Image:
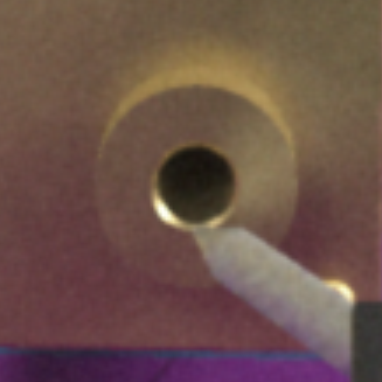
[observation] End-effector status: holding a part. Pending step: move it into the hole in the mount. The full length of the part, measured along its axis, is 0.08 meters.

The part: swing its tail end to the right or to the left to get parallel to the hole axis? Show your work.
Tip at (196, 230)
20 mm back along its center line: (299, 302)
If it were straight, that would be at (192, 313)
The difference has a component of 106.9 px to the right
At about 11.58 px/mm, that's 106.9 / 11.58 = 9.2 mm
Its tail end leans asin(9.2 / 20) = 27° that way, so its tip points to the left
So: Left
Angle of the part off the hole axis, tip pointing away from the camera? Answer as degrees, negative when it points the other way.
1
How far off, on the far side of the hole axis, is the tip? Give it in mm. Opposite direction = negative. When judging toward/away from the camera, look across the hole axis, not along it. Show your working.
Tip at (196, 230), hole at (196, 186)
Gap along the axis ≈ 1.4 mm
Pushed straight in, it lands at (196, 225)
Its miss has a component of 38.6 px further from the camera
Scale that way ≈ 10.16 px/mm
Offset = 38.6 / 10.16 = 3.8 mm
So: 3.8
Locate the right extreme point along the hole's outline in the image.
(235, 188)
